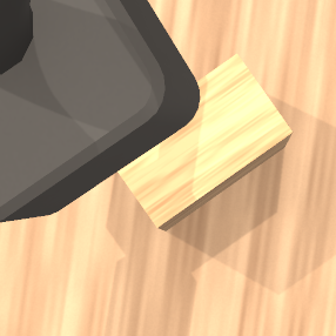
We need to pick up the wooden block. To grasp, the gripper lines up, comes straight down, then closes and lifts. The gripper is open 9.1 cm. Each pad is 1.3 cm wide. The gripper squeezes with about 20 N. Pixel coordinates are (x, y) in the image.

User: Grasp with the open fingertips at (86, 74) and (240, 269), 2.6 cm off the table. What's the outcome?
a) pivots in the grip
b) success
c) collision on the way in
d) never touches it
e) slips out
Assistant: b
